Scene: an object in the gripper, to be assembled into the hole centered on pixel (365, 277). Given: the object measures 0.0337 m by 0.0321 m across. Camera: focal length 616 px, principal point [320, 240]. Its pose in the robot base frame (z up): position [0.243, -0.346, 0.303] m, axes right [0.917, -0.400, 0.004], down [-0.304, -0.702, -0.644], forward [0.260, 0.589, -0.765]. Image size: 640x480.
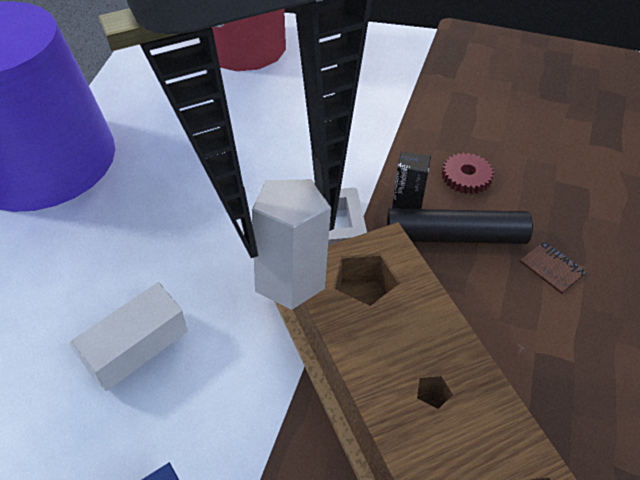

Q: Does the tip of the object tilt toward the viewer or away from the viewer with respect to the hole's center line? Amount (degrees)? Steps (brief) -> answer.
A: Tip at [289, 282]
50 mm back along its center line: [290, 204]
If it were straight, that would be at [285, 213]
The difference has a component of 9.7 px away from the viewer
At about 1.71 px/mm, that's 9.7 / 1.71 = 5.7 mm
Its top leans asin(5.7 / 50) = 7° that way, so its tip points toward the viewer
Final answer: 7° toward
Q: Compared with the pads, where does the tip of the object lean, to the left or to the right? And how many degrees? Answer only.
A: 7° left
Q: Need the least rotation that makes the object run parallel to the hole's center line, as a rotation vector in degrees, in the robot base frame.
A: [5, -5, 0]
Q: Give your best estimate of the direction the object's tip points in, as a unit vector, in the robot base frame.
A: [-0.08, -0.09, -0.99]
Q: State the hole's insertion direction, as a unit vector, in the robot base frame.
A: [0.00, 0.00, -1.00]
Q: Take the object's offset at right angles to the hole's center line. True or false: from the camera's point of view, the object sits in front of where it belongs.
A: True
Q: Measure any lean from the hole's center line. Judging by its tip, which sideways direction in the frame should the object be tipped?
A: Right
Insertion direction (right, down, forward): [0.00, 0.64, 0.77]
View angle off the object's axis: 42°
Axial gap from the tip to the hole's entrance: 20.1 mm
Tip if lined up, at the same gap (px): [367, 253]
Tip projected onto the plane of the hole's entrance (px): [290, 305]
